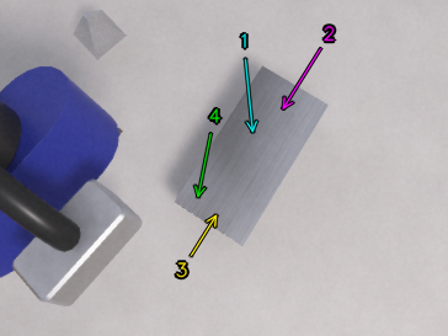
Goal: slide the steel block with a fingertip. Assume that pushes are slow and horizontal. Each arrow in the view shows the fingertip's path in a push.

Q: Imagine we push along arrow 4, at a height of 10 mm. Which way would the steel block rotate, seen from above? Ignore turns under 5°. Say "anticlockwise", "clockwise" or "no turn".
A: anticlockwise
